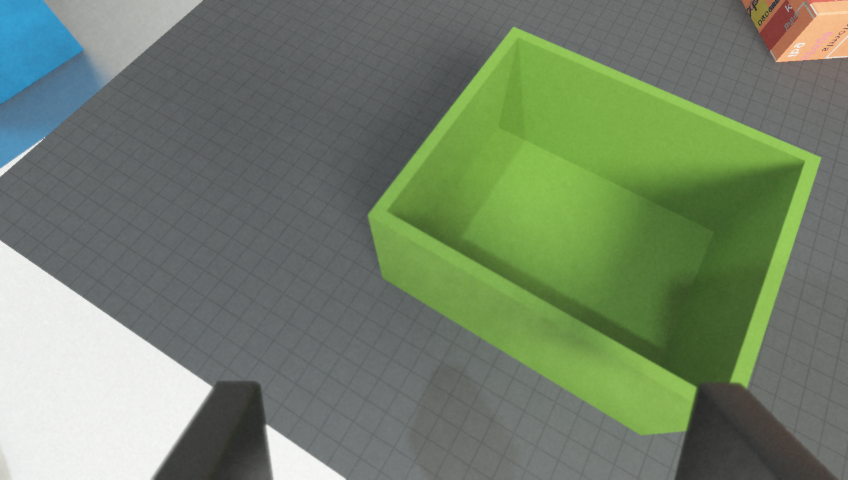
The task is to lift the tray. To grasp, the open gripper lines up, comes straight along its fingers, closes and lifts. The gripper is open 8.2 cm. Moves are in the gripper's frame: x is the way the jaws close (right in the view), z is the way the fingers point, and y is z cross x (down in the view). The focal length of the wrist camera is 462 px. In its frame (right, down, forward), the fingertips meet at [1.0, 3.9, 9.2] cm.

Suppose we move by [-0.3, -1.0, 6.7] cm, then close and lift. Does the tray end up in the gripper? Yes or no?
No
